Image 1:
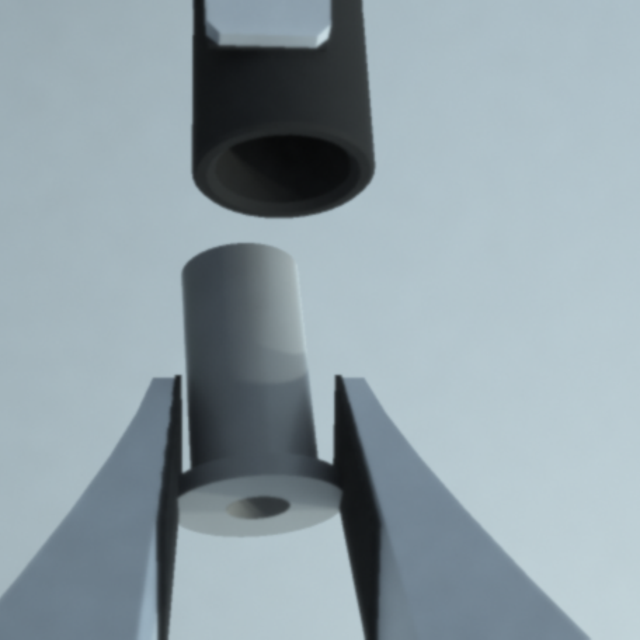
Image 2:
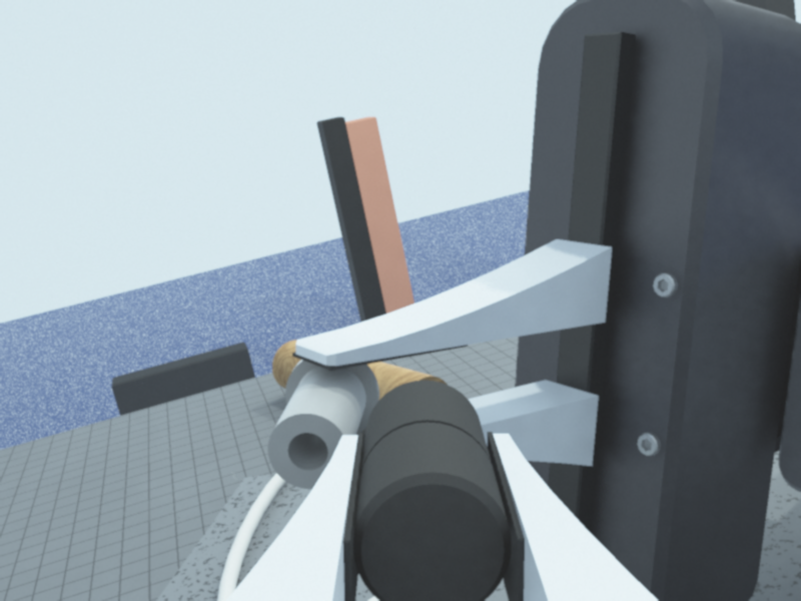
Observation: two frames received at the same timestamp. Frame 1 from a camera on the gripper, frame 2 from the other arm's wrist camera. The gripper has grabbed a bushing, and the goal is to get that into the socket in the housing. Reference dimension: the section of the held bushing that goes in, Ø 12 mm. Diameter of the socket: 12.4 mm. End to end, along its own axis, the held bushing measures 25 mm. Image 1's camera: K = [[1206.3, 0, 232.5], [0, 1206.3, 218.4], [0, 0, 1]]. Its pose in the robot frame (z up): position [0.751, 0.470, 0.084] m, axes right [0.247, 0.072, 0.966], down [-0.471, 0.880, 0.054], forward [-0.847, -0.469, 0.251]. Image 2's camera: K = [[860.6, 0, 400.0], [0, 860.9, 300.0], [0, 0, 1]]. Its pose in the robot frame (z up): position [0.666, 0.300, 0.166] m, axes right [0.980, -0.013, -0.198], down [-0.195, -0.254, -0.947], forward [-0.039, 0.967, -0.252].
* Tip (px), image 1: (239, 273)

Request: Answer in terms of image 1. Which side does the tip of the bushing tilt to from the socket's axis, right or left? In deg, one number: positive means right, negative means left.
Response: -3
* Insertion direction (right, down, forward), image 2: [0.00, 0.19, -0.98]
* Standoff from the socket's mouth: 1.6 mm

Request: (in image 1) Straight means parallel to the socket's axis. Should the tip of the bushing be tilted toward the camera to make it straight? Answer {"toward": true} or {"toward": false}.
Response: {"toward": true}
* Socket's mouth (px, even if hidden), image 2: (423, 435)
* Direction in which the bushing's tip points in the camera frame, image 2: [-0.07, 0.24, -0.97]
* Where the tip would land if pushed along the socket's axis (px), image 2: (306, 455)
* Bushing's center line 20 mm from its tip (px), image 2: (329, 402)
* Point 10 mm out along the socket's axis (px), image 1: (286, 275)

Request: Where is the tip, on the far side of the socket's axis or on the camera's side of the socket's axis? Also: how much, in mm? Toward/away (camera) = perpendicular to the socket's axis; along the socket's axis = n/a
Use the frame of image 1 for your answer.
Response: Far side, 16.6 mm

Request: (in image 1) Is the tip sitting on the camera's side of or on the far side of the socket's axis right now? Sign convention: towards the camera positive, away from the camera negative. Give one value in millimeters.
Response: -16.6
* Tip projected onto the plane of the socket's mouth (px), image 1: (239, 260)
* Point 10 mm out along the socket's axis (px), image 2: (422, 412)
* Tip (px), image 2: (308, 451)
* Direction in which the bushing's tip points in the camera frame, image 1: [-0.07, -0.84, 0.54]

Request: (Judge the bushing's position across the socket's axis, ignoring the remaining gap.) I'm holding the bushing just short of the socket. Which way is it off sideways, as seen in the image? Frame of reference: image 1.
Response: Left.

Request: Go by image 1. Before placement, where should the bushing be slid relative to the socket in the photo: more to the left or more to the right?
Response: It should be slid more to the right.
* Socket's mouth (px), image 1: (283, 176)

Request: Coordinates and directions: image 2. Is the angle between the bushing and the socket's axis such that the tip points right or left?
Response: Left

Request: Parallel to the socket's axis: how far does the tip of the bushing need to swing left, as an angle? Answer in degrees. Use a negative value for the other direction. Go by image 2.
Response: -4

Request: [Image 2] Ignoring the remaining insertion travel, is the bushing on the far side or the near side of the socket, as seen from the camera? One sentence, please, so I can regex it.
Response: It is on the far side.
